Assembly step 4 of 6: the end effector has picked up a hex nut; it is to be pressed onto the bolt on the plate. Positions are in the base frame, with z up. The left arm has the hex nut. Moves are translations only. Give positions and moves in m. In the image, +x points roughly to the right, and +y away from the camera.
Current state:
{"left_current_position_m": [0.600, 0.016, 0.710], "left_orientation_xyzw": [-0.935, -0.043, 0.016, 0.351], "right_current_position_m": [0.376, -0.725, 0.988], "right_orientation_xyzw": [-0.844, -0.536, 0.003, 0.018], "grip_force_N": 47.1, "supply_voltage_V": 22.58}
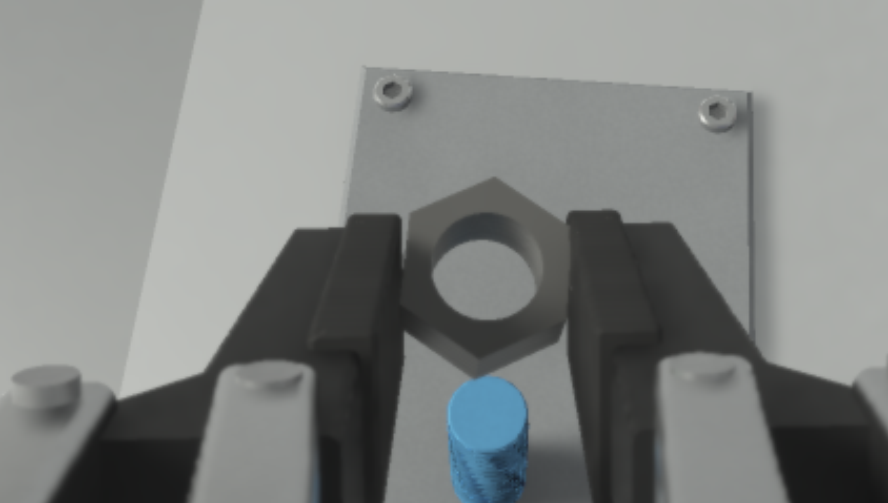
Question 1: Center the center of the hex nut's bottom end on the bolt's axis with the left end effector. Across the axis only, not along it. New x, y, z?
[0.600, 0.017, 0.710]
